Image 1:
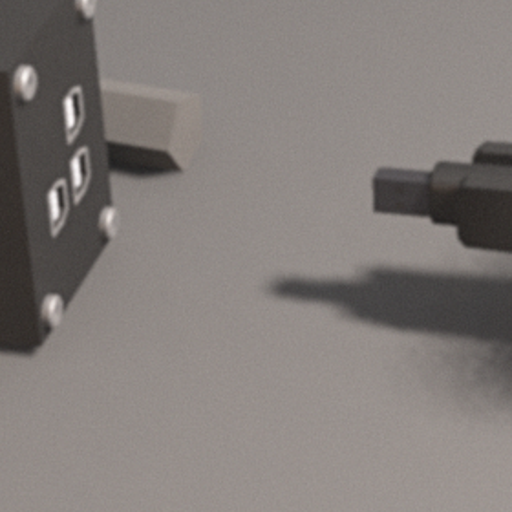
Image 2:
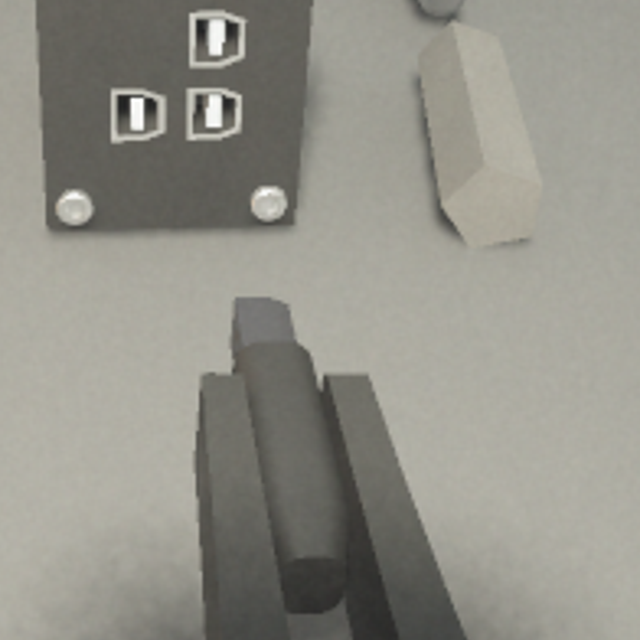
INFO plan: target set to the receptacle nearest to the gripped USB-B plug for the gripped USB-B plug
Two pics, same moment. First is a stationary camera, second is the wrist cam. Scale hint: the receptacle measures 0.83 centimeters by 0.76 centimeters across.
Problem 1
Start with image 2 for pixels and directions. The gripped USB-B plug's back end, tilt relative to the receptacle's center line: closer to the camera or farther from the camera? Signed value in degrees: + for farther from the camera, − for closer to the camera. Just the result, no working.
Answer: +0.1
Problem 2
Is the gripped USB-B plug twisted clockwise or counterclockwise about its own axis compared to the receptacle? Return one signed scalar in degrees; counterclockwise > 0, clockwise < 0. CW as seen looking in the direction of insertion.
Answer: -2.1
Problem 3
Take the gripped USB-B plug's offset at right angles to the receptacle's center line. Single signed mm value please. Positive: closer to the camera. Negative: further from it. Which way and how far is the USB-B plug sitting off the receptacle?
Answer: 2.9
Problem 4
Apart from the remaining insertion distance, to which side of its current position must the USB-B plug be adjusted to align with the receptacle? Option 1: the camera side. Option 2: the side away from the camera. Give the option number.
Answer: 2
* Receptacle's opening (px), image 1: (80, 172)
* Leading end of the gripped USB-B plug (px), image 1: (377, 187)
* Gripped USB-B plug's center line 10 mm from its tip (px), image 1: (424, 191)
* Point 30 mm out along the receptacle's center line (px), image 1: (215, 184)
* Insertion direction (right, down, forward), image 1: [-0.94, -0.09, 0.33]
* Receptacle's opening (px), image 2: (214, 113)
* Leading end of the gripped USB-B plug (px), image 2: (259, 319)
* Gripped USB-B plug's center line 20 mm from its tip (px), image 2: (278, 419)
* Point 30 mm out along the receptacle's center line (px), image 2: (231, 202)
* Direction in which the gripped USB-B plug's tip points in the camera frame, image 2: [-0.03, -0.55, 0.83]
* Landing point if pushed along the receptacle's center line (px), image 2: (215, 99)
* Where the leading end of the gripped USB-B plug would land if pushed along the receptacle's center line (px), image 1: (79, 160)
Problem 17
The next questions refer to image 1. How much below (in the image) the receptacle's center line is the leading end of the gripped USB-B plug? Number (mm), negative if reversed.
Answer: -2.6
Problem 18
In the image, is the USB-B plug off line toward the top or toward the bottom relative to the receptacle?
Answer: Toward the top
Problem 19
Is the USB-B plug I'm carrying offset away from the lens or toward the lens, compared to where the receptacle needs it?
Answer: It's offset toward the lens.
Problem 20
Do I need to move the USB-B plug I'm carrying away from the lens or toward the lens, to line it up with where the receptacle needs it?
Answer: I need to move it away from the lens.
